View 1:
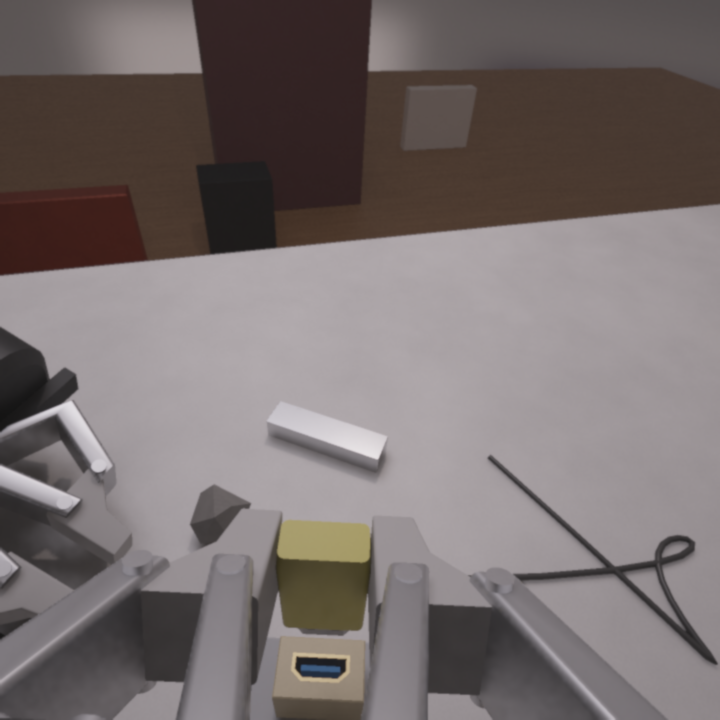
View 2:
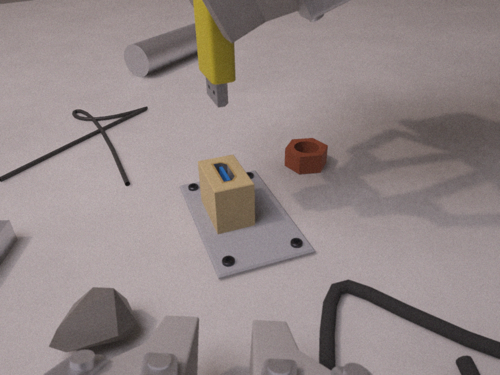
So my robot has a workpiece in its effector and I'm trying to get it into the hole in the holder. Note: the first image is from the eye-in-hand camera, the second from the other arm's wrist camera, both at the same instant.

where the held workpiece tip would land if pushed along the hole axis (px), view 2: (222, 170)
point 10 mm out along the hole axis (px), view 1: (320, 655)
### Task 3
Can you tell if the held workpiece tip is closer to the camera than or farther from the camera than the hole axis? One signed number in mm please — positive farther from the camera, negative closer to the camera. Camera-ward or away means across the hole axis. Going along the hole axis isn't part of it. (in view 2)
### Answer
0.6
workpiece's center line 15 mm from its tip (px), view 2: (215, 58)
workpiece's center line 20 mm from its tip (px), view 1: (324, 591)
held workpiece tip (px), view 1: (323, 625)
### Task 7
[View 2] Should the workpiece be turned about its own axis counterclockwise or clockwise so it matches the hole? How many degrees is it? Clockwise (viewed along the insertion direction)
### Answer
0.3° clockwise
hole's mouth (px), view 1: (320, 667)
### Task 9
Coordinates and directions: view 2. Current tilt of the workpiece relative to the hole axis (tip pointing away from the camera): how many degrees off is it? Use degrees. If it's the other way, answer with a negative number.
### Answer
0.0
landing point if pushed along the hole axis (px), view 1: (323, 665)
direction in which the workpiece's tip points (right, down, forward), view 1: [-0.06, 0.74, 0.67]
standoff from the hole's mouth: 29.9 mm
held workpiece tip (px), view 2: (218, 100)
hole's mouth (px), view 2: (224, 171)
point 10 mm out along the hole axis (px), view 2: (223, 149)
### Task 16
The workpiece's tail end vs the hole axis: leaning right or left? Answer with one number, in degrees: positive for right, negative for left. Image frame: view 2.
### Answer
0.0
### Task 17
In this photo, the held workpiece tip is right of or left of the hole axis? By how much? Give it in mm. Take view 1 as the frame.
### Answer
0.8 mm right
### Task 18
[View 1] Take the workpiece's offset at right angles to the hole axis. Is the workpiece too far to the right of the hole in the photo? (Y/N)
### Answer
Y
